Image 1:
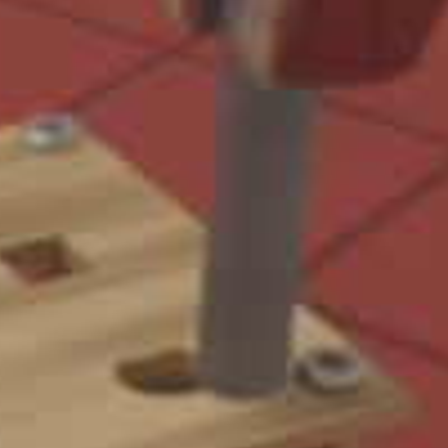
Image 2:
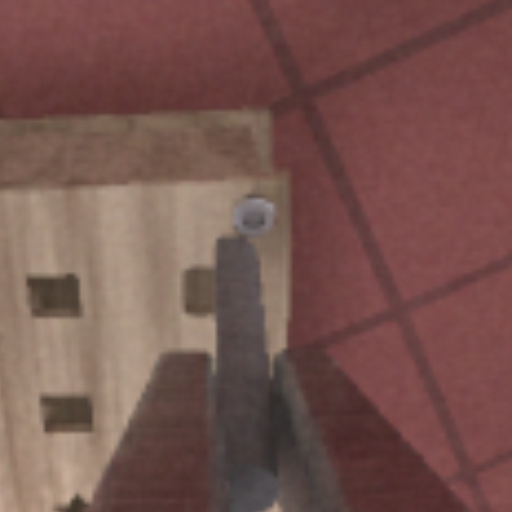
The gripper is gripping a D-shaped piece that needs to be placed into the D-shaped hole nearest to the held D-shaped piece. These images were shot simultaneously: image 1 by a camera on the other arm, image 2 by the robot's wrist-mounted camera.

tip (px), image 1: (240, 377)
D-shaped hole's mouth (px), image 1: (161, 369)
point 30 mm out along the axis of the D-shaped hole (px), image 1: (191, 80)
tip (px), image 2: (230, 259)
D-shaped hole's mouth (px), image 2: (200, 291)
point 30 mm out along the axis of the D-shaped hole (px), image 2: (210, 413)
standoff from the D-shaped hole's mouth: 0.03 cm
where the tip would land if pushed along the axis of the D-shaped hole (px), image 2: (230, 258)
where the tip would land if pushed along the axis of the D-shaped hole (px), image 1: (240, 380)

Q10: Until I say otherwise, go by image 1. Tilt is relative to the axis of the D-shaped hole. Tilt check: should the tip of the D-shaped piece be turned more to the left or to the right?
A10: left

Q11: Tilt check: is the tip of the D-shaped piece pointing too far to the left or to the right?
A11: right

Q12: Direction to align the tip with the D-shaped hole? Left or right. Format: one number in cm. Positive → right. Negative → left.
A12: -0.73

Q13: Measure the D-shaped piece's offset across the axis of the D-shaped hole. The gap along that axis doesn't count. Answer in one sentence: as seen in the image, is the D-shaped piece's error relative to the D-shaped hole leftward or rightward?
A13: Its error is rightward.

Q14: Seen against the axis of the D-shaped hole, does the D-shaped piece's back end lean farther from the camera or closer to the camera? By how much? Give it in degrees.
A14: farther, 2 deg
